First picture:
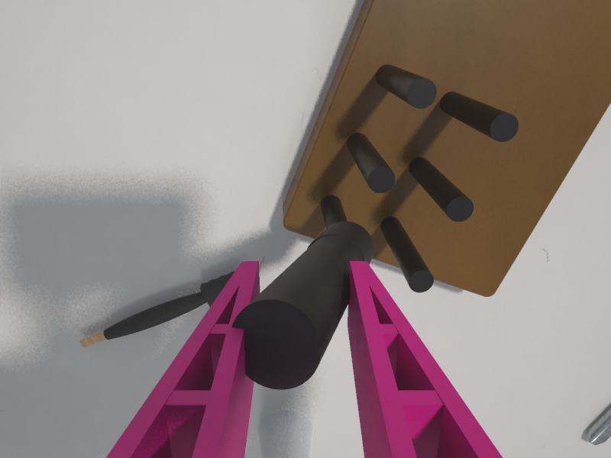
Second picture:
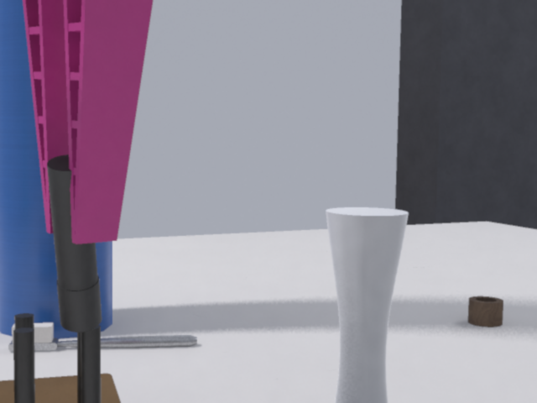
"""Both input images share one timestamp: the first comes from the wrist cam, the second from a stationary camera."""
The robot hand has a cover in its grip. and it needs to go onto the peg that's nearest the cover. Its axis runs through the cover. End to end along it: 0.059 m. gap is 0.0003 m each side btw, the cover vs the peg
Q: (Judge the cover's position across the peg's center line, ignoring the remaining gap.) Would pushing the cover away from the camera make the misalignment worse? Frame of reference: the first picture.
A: No
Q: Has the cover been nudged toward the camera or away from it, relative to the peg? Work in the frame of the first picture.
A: Toward it
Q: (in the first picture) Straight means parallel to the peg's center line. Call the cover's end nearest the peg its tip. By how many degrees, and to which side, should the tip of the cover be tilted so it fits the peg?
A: 13° to the left
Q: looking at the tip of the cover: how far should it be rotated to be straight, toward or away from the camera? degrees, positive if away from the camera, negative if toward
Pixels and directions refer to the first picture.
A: -17°
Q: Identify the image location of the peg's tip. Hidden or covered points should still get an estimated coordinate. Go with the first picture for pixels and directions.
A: (345, 256)
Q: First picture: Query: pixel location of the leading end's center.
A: (346, 247)
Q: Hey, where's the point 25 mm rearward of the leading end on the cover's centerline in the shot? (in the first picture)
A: (326, 275)
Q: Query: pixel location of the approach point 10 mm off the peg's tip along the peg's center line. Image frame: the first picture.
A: (351, 274)
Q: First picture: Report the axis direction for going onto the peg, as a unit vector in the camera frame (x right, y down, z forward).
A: [-0.05, -0.38, 0.92]
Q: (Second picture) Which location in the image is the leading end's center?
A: (81, 321)
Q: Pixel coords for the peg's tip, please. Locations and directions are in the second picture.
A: (90, 326)
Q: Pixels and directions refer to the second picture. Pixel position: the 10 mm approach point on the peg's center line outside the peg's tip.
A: (90, 298)
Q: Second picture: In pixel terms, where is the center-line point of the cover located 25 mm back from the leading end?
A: (76, 258)
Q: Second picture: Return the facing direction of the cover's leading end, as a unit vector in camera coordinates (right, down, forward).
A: [-0.04, 0.90, 0.44]
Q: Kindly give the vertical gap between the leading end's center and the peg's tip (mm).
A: 2.5
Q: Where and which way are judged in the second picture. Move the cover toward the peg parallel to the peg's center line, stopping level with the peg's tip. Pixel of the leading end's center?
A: (81, 328)
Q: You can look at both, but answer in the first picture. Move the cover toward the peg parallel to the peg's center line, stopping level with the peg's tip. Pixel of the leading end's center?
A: (345, 243)
